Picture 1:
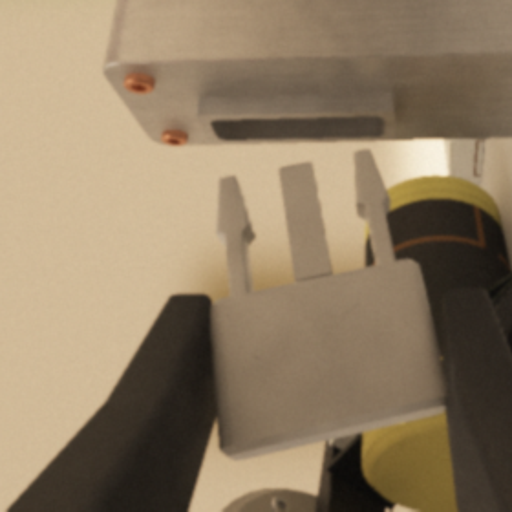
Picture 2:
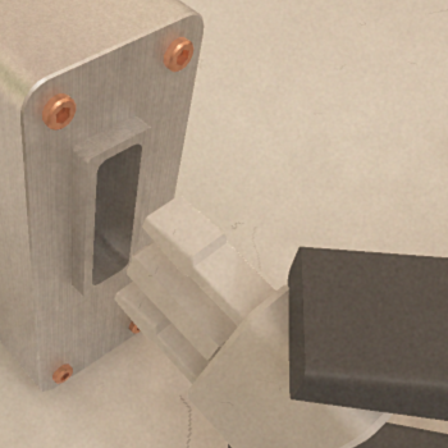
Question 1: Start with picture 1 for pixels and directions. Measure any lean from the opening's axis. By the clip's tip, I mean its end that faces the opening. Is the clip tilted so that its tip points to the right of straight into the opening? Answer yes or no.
no
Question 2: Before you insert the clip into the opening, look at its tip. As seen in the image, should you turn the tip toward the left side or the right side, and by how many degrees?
The right side, 10 degrees
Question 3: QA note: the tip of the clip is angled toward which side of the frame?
Left
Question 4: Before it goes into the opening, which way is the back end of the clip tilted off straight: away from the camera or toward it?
The back end is tilted 5° toward the camera.
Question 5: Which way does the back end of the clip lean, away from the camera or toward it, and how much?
Toward the camera, 5 degrees.
